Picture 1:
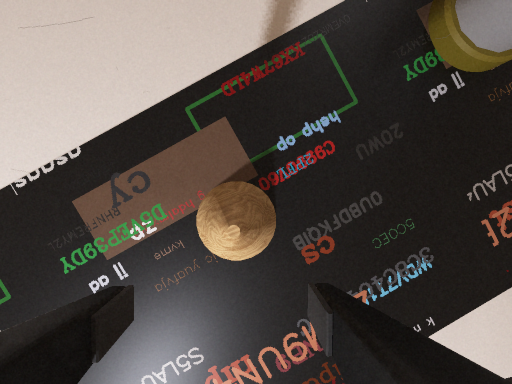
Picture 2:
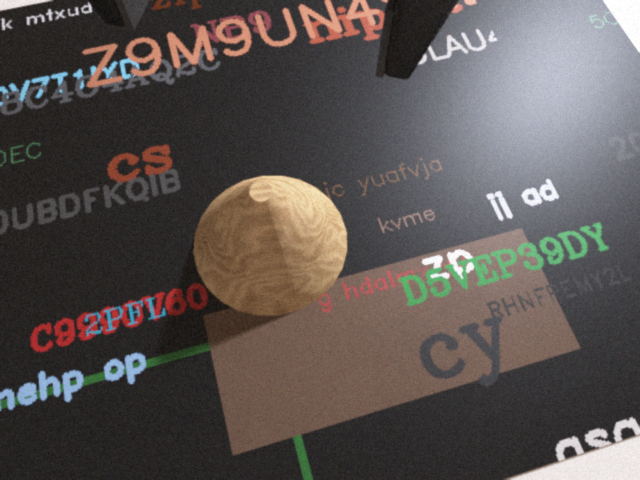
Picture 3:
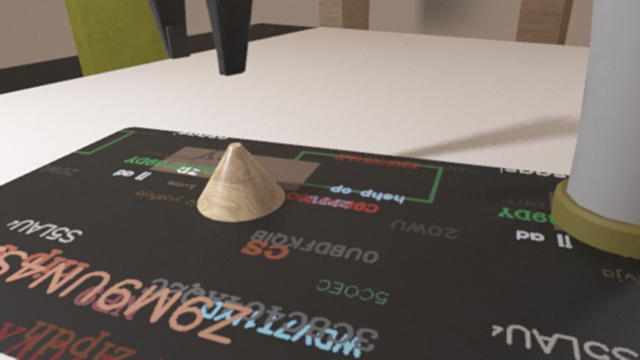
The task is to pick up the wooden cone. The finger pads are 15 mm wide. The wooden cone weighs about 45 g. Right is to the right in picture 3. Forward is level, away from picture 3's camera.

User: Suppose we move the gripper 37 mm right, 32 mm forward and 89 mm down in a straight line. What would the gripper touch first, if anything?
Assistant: Nothing
